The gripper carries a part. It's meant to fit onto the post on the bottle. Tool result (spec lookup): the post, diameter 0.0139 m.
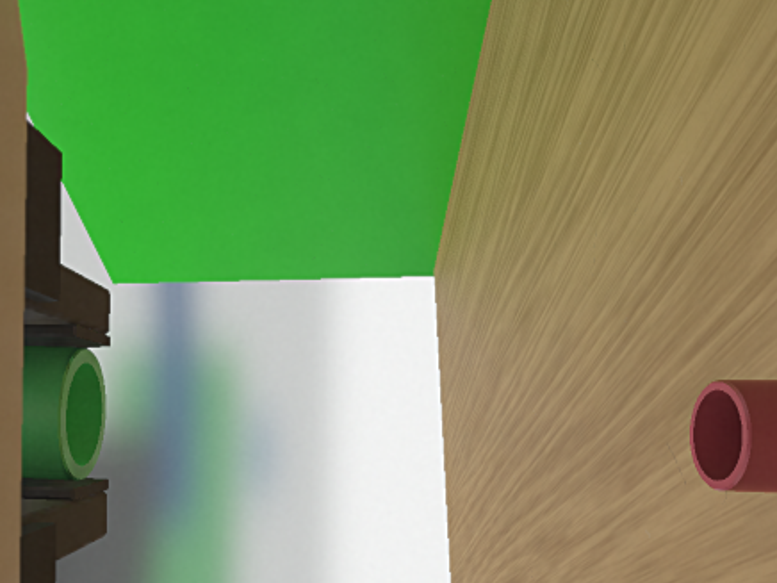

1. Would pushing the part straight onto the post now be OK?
No. Move the part 1.5 mm down in the image and 3.2 mm closer to the camera. Then push it straight on.
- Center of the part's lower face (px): (85, 414)
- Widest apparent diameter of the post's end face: 111 px
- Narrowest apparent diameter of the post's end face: 60 px
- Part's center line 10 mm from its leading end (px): (23, 411)
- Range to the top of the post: 10.7 cm
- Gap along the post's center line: 84.6 mm
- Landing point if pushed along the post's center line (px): (703, 423)
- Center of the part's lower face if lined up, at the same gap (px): (77, 424)
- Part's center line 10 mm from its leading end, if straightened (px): (24, 413)
